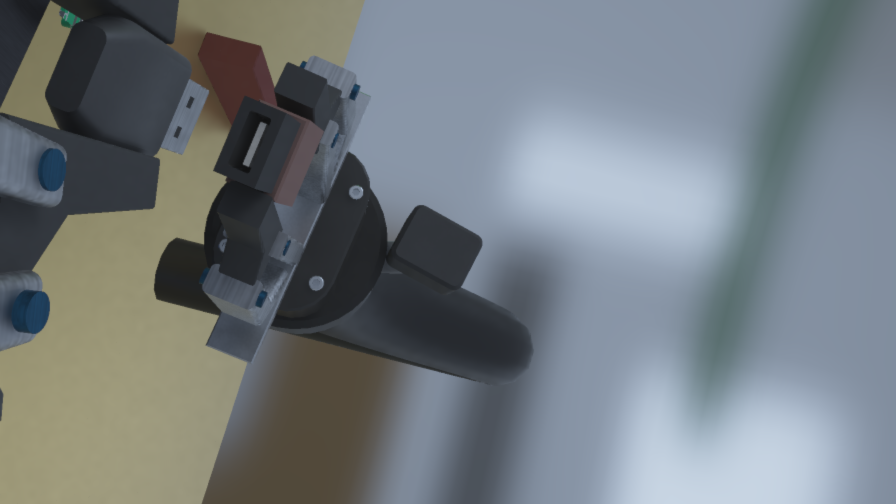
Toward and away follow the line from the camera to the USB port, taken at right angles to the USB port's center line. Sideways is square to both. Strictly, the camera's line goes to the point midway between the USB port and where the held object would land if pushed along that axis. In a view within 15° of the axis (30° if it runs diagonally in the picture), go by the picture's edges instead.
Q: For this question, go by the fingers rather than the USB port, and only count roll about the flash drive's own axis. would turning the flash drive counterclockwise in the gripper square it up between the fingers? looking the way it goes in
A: yes
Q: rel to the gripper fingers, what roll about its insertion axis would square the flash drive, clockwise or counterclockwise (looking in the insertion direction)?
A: counterclockwise
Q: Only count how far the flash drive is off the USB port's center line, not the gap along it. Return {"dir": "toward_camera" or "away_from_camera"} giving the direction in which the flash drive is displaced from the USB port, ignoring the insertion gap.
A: {"dir": "away_from_camera"}
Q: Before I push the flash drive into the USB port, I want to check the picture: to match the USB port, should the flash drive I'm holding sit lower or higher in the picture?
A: higher
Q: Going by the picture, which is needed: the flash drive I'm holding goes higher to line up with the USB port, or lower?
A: higher
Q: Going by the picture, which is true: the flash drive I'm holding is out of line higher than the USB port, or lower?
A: lower
